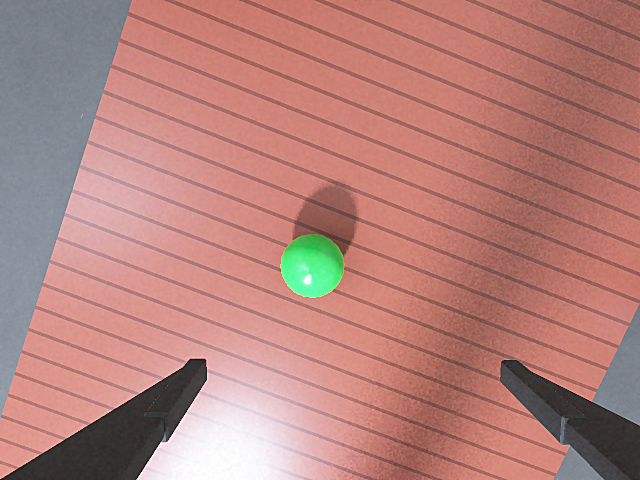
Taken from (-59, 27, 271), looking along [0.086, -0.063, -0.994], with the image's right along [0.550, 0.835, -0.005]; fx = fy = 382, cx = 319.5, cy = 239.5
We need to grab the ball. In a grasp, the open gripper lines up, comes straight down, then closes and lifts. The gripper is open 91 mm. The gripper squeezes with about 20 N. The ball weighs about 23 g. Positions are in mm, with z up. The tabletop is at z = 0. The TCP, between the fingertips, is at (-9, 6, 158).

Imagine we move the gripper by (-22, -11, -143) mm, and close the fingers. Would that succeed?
Yes

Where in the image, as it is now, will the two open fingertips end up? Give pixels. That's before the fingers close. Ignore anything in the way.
(238, 258) and (371, 259)

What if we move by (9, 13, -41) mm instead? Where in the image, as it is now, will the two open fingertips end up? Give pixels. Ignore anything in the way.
(273, 326) and (491, 327)

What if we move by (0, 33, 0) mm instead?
(295, 312) and (593, 314)

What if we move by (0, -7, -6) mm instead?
(195, 372) and (472, 374)

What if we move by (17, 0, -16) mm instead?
(248, 388) and (503, 389)
